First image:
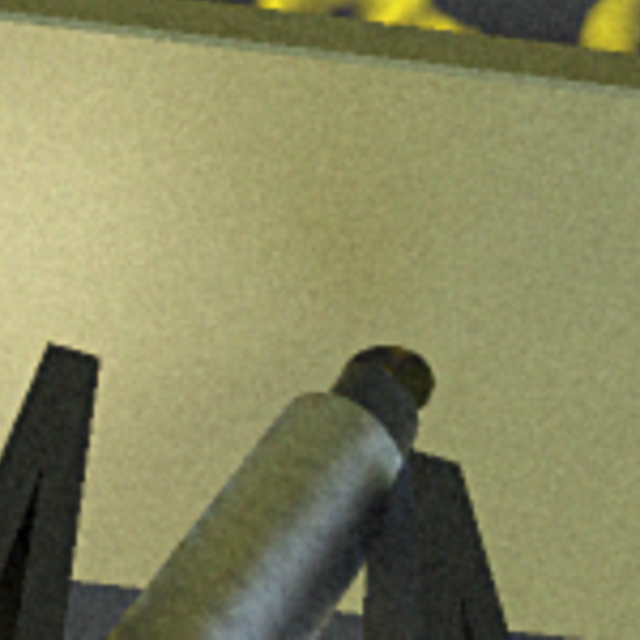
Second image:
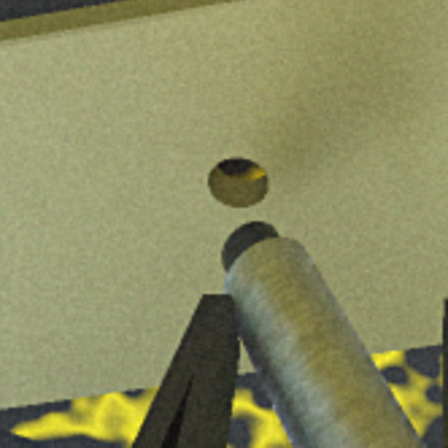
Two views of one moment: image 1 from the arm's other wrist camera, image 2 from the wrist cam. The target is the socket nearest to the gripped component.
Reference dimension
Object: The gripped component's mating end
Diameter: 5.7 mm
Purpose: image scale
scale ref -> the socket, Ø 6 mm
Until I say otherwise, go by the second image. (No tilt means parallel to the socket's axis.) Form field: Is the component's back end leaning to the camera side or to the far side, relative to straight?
The back end leans 10° to the camera side.

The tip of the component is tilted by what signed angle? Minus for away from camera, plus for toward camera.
-10°

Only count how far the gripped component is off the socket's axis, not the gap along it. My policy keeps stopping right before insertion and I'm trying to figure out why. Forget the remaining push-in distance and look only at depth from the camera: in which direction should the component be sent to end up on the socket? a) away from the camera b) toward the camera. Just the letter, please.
b

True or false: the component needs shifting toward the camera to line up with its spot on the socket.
True

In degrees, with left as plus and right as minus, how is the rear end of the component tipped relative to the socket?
-26°

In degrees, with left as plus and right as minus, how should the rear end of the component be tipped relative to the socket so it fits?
+26°

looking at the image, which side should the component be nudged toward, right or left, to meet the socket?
left

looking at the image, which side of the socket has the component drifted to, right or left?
right

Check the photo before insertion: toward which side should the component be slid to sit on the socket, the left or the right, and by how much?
The left, 2.1 mm
